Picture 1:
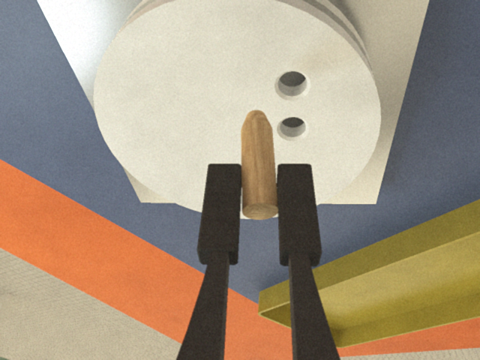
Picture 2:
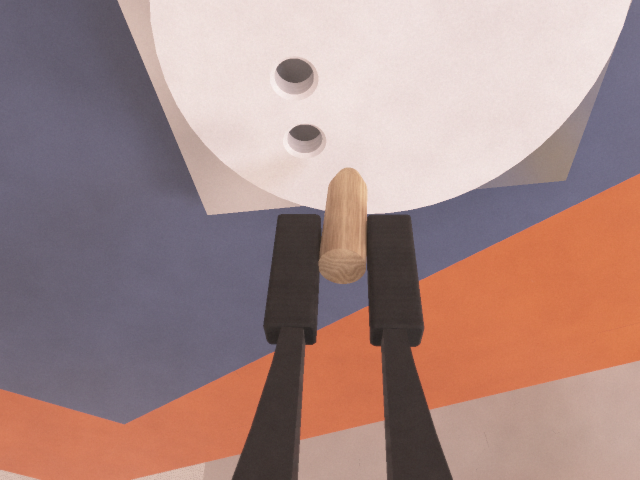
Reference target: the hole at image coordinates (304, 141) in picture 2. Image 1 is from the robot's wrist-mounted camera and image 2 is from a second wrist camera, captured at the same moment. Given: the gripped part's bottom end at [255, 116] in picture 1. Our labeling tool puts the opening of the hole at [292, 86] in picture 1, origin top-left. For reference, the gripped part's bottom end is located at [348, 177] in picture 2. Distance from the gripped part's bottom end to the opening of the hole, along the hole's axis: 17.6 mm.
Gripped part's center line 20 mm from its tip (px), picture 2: [345, 221]
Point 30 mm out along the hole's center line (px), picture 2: [304, 212]
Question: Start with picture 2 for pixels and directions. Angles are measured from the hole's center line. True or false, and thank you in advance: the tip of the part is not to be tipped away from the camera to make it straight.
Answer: True
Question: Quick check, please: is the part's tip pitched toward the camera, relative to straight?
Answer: No
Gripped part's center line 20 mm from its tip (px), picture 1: [258, 165]
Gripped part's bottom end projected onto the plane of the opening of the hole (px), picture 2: [344, 138]
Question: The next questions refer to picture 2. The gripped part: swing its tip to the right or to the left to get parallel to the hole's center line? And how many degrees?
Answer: 6° left
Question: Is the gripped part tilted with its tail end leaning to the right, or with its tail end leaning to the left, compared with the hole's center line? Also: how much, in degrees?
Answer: 6° left
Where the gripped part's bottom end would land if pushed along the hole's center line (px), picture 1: [259, 86]
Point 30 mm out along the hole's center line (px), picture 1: [292, 142]
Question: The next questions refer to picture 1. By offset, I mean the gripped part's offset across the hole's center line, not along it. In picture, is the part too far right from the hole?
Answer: No
